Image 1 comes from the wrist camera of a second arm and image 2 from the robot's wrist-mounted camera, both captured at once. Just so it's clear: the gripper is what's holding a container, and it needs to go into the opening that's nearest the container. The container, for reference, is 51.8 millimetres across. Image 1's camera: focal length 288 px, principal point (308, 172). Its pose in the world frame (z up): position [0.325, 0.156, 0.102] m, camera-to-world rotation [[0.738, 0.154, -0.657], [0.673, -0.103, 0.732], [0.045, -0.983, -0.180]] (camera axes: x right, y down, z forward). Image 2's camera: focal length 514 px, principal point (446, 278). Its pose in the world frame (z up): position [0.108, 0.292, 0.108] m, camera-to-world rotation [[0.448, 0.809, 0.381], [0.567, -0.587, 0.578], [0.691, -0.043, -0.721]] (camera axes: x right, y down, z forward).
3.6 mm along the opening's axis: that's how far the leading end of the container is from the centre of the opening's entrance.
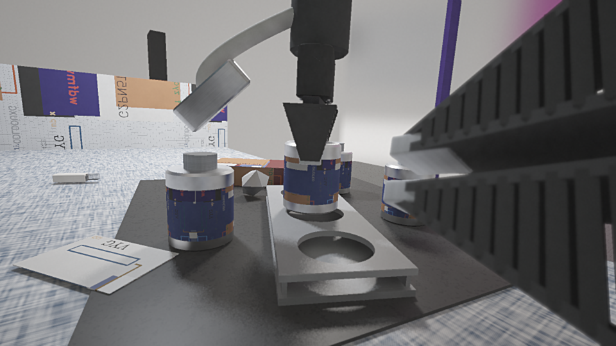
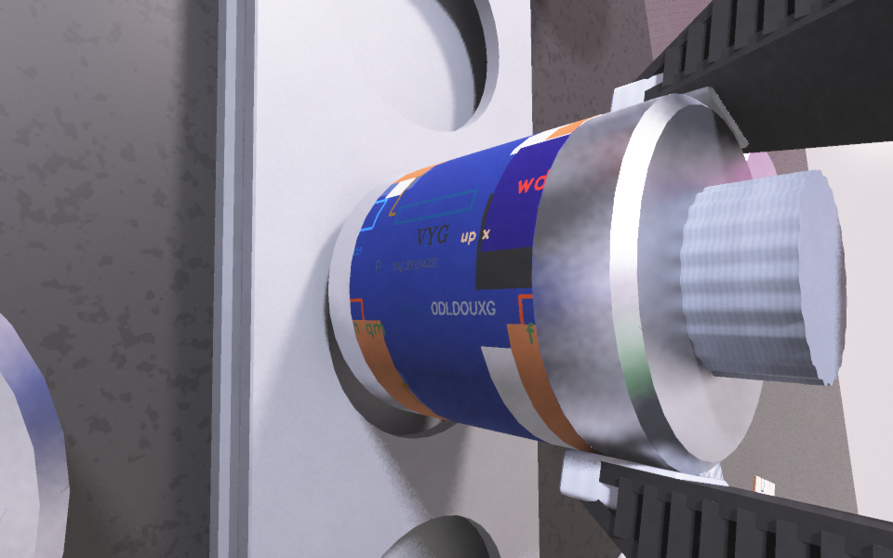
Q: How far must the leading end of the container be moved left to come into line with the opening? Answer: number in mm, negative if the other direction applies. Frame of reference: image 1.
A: -5
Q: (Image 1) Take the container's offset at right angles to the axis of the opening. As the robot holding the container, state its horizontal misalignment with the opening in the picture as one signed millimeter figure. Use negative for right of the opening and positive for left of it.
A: +5 mm
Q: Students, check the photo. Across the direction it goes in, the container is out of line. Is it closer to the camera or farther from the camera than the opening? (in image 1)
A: Farther
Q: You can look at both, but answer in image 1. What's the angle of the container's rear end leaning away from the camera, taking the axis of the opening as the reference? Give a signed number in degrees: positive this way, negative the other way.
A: 0
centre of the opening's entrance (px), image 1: (315, 212)
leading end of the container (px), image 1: (310, 206)
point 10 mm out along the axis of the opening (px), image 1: (315, 201)
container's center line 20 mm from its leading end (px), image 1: (311, 185)
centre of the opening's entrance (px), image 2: (428, 320)
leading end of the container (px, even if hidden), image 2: (426, 291)
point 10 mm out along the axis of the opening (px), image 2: (459, 321)
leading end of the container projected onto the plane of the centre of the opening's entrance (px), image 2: (415, 292)
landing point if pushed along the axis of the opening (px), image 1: (310, 210)
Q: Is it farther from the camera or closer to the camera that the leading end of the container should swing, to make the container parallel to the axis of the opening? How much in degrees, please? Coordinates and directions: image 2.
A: 0°
